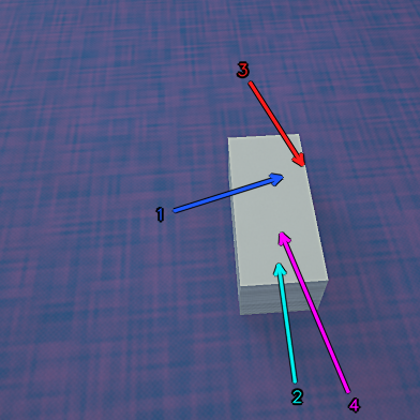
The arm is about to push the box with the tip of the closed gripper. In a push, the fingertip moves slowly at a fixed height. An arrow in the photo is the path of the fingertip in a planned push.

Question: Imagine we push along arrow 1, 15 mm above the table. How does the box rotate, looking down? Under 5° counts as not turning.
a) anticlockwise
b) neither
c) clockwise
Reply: c
